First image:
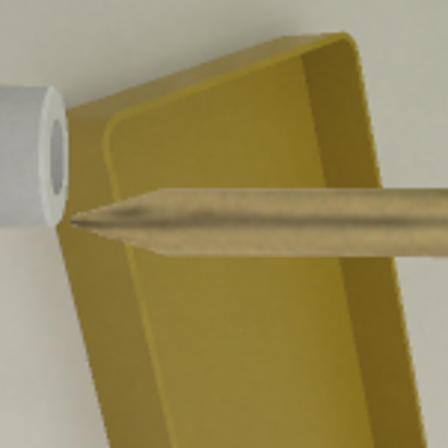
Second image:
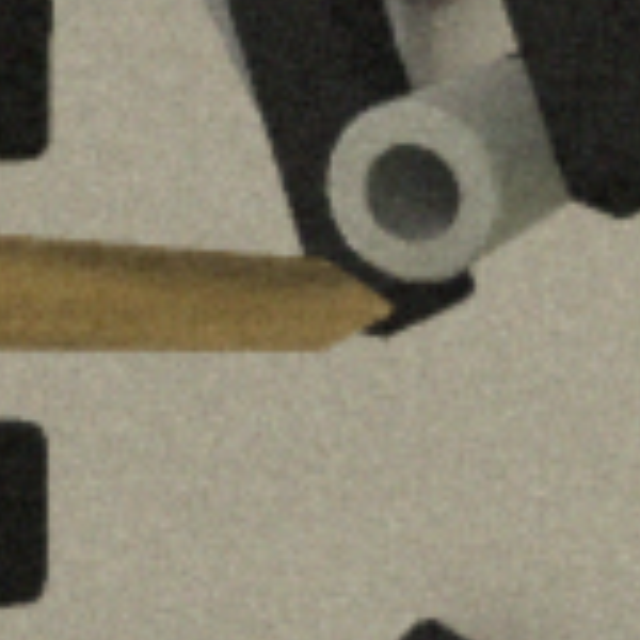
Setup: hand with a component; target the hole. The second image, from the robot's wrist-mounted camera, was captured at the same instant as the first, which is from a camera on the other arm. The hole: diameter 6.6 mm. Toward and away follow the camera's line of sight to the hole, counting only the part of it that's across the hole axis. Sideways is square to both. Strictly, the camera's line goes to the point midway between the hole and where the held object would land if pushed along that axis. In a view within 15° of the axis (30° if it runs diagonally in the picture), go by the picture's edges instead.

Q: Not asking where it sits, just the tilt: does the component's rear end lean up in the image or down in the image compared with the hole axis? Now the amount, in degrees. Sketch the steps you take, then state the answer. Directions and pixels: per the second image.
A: Tip at [386, 308]
30 mm back along its center line: [90, 295]
If it were straight, that would be at [163, 447]
The difference has a component of 168.1 px up in the image
At about 19.12 px/mm, that's 168.1 / 19.12 = 8.8 mm
Its rear end leans asin(8.8 / 30) = 17° that way, so its tip points down in the image
=> Up, 17°
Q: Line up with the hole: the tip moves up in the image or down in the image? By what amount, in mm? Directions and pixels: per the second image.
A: Up, 5.6 mm
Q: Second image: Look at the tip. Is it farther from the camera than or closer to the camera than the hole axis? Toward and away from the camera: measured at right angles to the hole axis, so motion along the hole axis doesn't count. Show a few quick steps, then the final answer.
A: The second image: tip at [386, 308], hole at [412, 193]
The first image: tip at [72, 220], hole at [57, 157]
Let g be the gap along the axis, d the offset away from the second image's camera, and s the offset downward in the second image
s ≈ 5.6 mm
In the second image it looks 5.1 mm out along the axis: 0.43 g + 0.9 d - 0.04 s = 5.1
In the first image it looks 1.3 mm out along the axis: 0.99 g + 0.17 s = 1.3
Solving: g = 0.4 mm, d = 5.7 mm
=> Farther
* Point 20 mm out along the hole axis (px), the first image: [296, 158]
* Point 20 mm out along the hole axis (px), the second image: [276, 263]
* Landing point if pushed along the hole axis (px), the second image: [388, 307]
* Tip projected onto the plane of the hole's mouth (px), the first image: [69, 220]
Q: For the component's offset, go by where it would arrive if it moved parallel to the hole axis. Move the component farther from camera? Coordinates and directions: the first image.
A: No
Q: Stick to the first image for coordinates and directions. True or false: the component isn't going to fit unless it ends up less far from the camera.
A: True
